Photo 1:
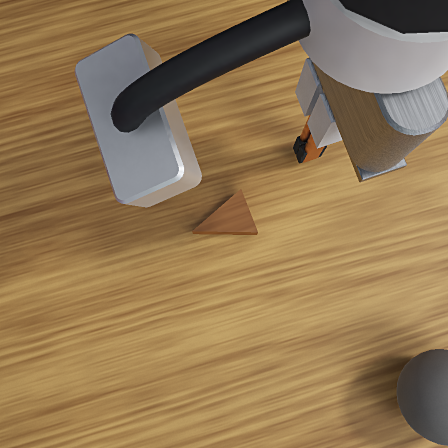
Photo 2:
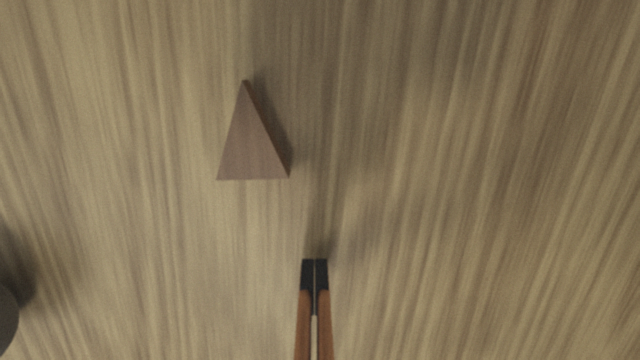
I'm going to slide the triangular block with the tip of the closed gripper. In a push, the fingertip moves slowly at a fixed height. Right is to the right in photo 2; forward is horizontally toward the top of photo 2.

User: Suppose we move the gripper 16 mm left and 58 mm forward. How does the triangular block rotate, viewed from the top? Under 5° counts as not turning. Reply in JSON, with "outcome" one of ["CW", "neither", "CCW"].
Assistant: {"outcome": "CCW"}
